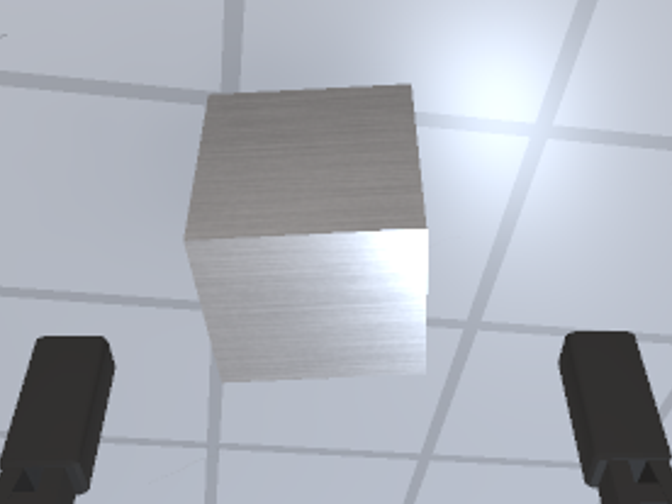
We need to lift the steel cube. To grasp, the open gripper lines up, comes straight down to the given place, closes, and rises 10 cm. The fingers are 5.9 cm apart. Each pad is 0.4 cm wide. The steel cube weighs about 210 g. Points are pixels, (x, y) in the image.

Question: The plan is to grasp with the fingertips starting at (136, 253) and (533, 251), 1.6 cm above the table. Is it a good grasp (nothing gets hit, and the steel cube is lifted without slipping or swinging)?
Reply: Yes
